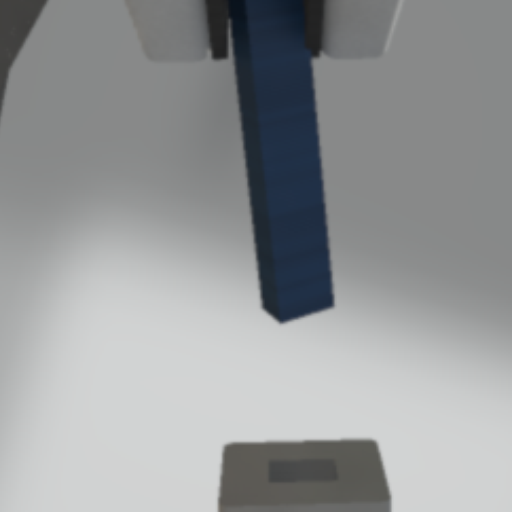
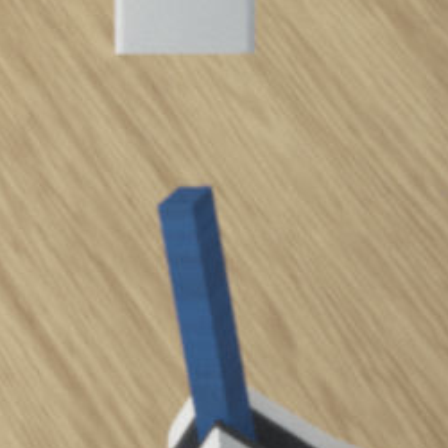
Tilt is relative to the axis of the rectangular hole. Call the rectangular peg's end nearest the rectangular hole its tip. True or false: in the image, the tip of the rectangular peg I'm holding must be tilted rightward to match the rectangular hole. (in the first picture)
False

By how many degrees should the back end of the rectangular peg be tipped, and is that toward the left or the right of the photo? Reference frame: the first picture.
4°, toward the right.

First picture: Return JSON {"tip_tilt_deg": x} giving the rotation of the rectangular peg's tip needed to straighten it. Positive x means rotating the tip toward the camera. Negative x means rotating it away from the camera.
{"tip_tilt_deg": 10}

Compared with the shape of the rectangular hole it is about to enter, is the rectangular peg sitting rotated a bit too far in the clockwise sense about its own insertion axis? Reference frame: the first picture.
No
